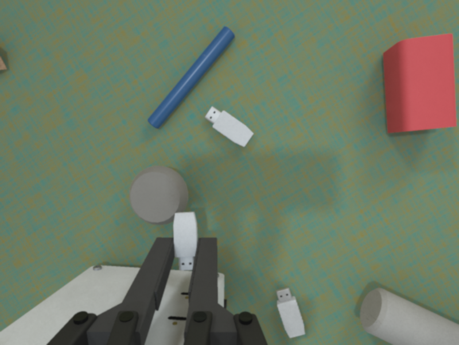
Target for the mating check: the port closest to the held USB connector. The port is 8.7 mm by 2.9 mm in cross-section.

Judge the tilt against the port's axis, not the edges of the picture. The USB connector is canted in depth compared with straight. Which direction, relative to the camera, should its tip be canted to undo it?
Away from the camera

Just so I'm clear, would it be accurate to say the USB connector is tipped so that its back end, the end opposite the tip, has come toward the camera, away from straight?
No

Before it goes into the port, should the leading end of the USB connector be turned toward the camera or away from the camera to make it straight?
away

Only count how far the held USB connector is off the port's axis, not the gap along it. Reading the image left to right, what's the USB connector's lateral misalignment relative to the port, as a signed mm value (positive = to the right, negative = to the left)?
-1 mm

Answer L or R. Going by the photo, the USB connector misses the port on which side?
L

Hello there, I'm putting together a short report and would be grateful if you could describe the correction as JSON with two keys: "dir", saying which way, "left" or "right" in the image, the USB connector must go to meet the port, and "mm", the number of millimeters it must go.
{"dir": "right", "mm": 1}

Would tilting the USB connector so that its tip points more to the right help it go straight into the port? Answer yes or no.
no

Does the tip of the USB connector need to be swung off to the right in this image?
No.

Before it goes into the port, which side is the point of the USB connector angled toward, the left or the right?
It's angled toward the right.
